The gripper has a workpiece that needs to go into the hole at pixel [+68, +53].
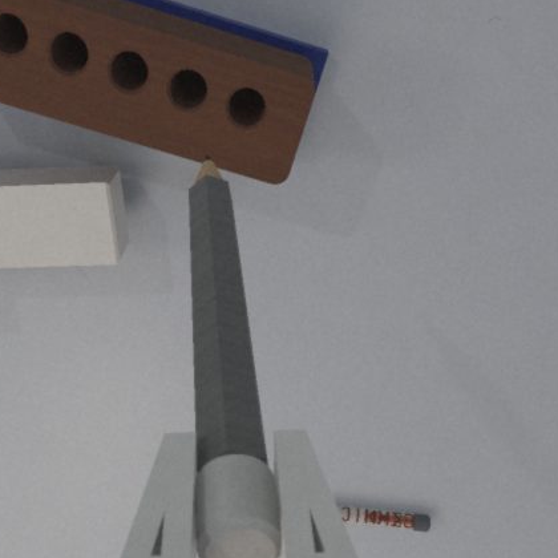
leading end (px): (207, 157)
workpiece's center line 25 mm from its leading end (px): (210, 197)
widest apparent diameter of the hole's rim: 42 px
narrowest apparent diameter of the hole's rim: 36 px
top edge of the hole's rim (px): (66, 32)
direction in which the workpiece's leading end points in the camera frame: [-0.06, -0.59, 0.81]
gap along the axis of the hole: 72 mm
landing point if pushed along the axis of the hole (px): (228, 95)
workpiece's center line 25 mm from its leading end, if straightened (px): (196, 188)
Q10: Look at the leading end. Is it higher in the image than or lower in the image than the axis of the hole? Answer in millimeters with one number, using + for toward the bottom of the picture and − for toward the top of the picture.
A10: 13
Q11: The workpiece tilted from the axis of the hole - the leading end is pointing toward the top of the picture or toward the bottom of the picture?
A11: up
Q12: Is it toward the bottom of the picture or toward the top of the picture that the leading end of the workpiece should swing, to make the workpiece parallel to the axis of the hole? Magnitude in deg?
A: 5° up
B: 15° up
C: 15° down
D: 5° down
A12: D
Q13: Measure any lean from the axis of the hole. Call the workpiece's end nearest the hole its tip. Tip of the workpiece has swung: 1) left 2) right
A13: 1
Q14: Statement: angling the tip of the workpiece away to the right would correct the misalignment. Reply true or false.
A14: true
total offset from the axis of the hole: 53 mm
